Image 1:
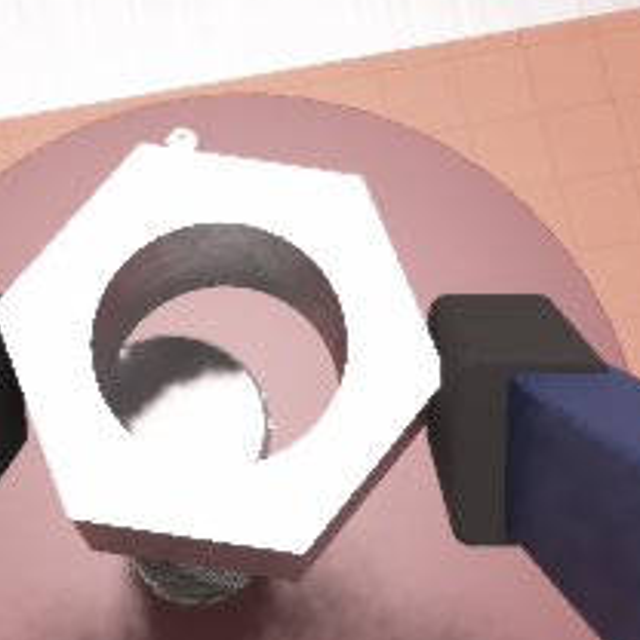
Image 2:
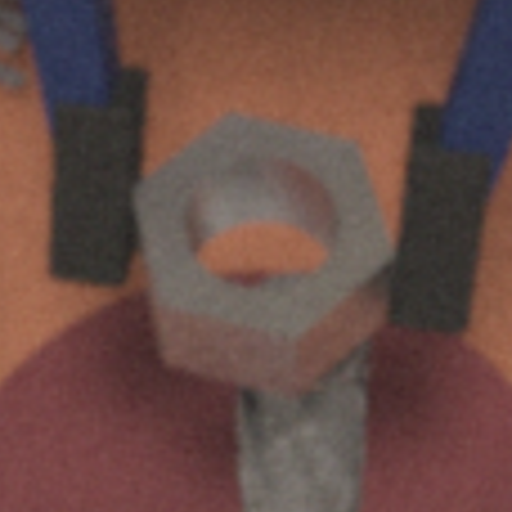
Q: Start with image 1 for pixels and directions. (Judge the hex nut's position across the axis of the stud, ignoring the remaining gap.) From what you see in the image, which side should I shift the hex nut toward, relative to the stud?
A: The left

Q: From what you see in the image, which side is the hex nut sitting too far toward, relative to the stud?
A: The right
